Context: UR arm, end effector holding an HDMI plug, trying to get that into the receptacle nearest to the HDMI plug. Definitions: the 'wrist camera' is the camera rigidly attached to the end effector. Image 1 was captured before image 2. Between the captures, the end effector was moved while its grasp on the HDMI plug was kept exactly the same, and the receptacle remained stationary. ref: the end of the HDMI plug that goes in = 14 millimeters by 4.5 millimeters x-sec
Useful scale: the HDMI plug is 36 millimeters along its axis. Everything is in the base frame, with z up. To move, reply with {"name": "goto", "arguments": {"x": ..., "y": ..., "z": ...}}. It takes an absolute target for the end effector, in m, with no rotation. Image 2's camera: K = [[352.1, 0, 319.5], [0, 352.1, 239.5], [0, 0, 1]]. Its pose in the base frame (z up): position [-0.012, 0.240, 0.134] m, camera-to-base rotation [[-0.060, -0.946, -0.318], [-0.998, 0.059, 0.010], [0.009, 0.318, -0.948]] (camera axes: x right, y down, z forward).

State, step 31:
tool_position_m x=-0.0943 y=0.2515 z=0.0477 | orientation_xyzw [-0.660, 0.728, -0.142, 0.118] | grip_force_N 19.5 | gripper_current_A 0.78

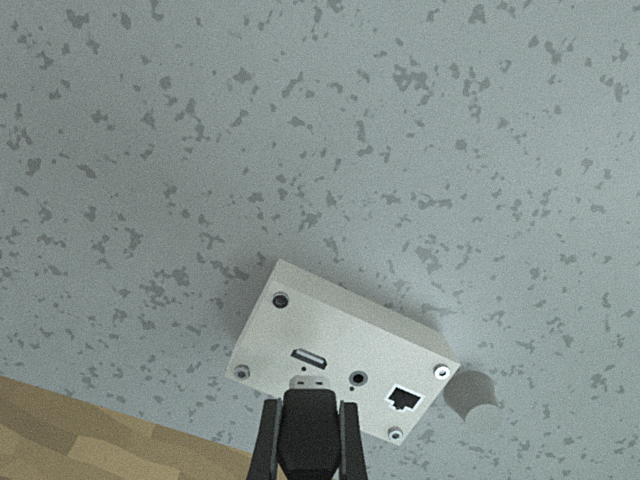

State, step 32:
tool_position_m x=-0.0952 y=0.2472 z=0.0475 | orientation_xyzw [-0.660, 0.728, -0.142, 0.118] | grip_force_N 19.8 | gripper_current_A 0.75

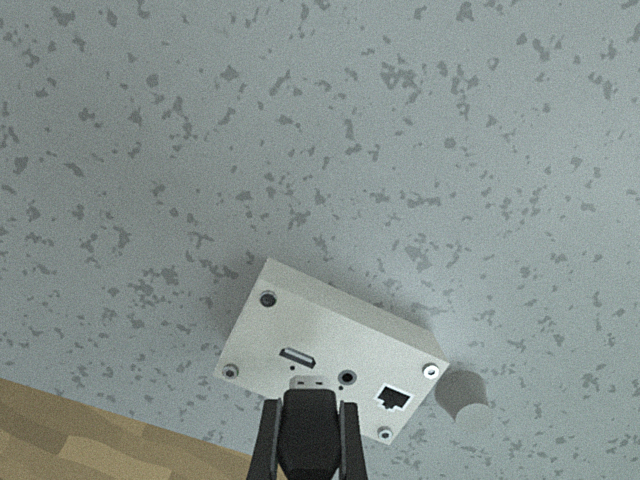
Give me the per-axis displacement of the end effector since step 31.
x=-0.0009 y=-0.0043 z=-0.0002

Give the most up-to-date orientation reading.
[-0.660, 0.728, -0.142, 0.118]
